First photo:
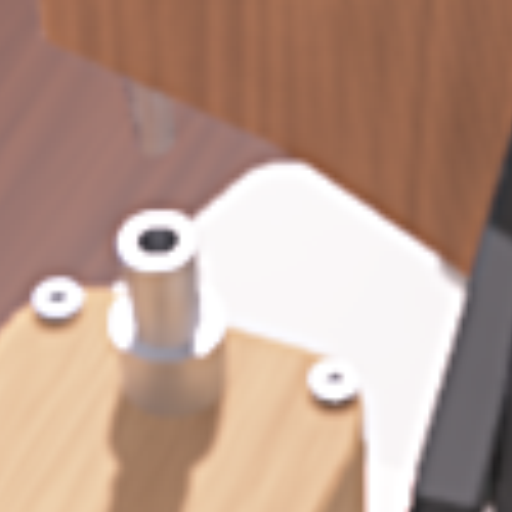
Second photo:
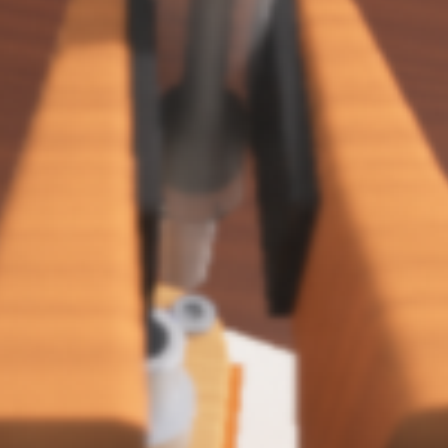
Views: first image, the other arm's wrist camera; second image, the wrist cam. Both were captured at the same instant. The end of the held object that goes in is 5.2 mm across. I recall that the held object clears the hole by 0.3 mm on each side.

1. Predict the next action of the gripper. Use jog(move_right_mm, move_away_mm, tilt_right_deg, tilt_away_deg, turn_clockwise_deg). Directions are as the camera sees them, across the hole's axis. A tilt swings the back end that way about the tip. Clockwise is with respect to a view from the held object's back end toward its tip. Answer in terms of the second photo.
jog(-3.6, -0.8, 0, 0, 0)
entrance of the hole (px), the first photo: x=158, y=240
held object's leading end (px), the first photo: x=155, y=141
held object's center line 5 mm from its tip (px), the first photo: x=151, y=108
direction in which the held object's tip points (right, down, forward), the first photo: [0.05, 0.60, 0.80]
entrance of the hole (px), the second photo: x=143, y=337
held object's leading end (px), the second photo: x=183, y=274
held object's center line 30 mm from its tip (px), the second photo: x=203, y=79
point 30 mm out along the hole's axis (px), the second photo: x=155, y=167
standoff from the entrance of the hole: 12 mm
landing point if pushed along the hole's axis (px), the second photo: x=177, y=334
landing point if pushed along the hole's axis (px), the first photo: x=164, y=216
